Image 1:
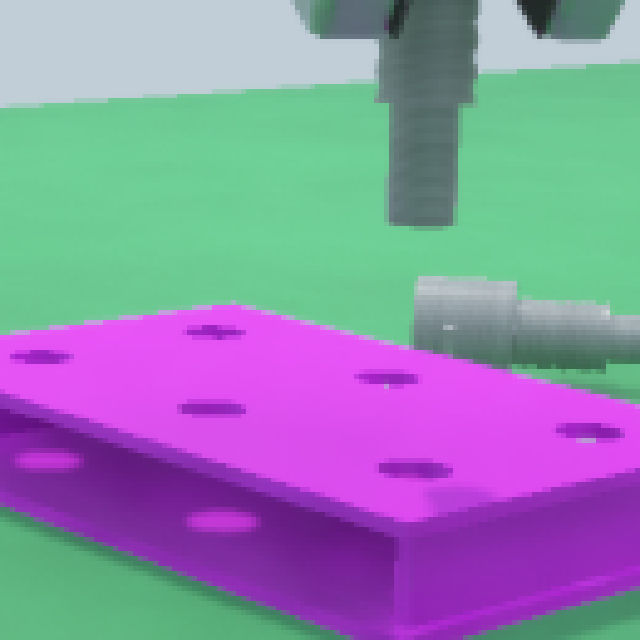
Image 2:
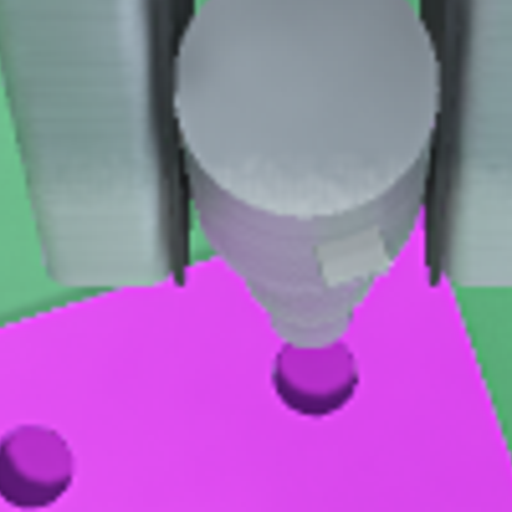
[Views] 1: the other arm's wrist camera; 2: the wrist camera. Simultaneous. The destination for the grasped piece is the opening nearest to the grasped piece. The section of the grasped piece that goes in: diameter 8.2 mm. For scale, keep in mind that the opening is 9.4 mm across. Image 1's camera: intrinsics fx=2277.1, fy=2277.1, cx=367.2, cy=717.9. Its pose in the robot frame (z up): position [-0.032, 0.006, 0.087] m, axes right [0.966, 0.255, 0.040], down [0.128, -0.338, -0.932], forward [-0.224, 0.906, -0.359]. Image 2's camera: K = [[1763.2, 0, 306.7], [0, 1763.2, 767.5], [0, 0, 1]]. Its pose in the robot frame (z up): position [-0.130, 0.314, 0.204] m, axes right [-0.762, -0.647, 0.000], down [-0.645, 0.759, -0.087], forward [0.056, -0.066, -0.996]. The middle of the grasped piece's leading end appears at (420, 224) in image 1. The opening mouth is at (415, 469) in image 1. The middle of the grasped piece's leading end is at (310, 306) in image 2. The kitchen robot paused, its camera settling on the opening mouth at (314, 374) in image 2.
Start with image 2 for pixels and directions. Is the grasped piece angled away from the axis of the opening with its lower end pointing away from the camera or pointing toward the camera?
away

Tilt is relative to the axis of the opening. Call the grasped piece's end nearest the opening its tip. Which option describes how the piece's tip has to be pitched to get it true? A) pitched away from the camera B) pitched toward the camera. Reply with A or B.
B

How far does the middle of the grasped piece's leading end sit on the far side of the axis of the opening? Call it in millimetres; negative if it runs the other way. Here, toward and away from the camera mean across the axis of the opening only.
-2.7

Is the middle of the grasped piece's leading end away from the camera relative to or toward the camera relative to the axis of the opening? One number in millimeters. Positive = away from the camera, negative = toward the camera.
-2.7

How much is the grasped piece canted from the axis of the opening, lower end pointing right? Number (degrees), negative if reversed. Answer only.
0

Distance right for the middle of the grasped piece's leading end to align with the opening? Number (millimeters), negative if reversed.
0.6
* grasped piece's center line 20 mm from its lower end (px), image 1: (427, 47)
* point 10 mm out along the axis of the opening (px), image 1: (419, 388)
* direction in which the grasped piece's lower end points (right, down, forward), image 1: [-0.03, 0.95, 0.32]
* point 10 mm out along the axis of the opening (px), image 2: (315, 344)
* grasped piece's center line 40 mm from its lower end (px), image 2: (307, 129)
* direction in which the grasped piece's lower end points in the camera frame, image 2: [0.01, 0.05, 1.00]
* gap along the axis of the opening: 29.0 mm
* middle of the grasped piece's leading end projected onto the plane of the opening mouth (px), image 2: (309, 398)
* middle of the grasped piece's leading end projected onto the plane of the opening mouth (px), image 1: (409, 463)

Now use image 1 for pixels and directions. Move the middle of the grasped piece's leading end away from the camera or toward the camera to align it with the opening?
toward
